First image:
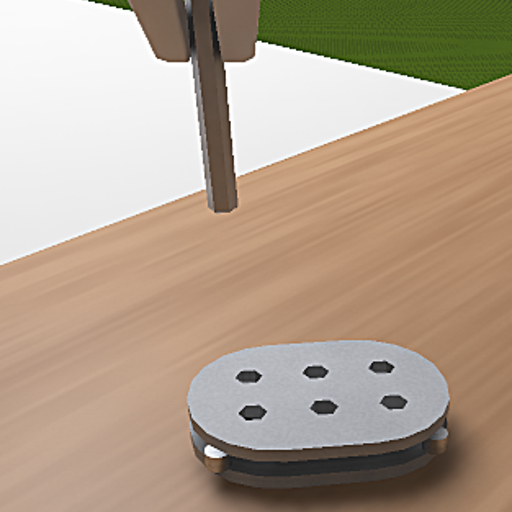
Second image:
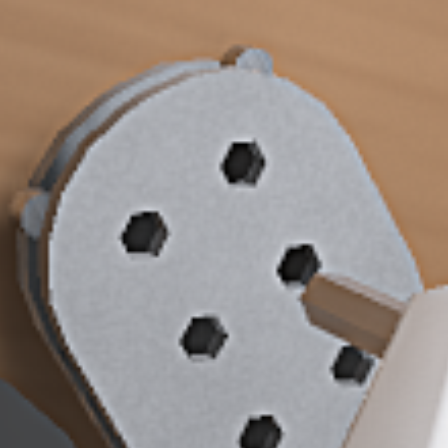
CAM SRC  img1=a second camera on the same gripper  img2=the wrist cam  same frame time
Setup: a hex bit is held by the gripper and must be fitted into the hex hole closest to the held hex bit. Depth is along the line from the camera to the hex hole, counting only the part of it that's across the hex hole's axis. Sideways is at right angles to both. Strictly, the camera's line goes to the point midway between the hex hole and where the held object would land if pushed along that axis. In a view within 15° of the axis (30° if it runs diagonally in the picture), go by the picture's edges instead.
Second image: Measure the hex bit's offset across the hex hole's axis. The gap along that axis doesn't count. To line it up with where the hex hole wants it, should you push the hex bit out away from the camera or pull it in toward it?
Push out
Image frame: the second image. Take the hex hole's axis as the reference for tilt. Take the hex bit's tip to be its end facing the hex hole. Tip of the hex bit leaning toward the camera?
No
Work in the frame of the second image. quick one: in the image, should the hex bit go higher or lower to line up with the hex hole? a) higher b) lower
b
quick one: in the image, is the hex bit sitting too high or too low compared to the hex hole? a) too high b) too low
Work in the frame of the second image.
a
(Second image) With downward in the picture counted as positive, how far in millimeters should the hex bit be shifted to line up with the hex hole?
+2 mm
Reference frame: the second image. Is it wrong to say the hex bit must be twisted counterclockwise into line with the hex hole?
No
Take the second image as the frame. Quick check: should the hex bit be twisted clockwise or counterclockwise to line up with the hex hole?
counterclockwise
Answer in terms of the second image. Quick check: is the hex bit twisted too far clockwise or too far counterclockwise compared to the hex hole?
clockwise
